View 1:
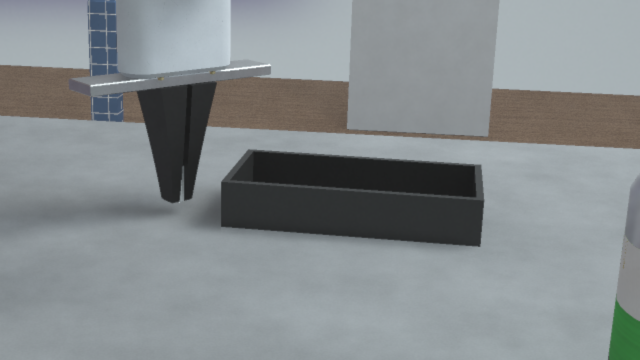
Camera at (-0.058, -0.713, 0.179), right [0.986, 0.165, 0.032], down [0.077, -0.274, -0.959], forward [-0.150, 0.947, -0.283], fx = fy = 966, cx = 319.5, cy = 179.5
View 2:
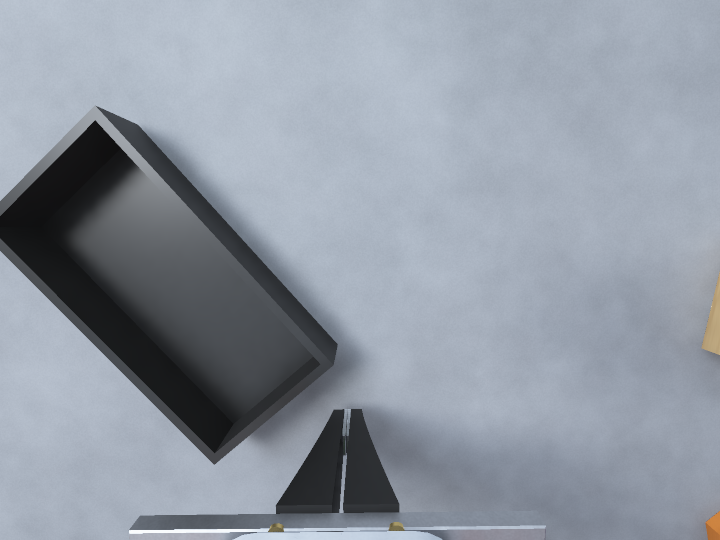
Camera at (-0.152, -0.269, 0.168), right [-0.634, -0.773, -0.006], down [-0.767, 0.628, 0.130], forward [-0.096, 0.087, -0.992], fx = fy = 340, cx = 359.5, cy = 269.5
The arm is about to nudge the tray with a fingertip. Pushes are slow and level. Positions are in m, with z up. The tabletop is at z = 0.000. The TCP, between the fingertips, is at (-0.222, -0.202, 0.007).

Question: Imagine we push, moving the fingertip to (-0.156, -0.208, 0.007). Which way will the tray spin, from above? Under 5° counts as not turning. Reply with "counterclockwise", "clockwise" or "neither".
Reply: counterclockwise

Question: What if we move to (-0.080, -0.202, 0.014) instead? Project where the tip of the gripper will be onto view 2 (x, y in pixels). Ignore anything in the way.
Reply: (143, 194)
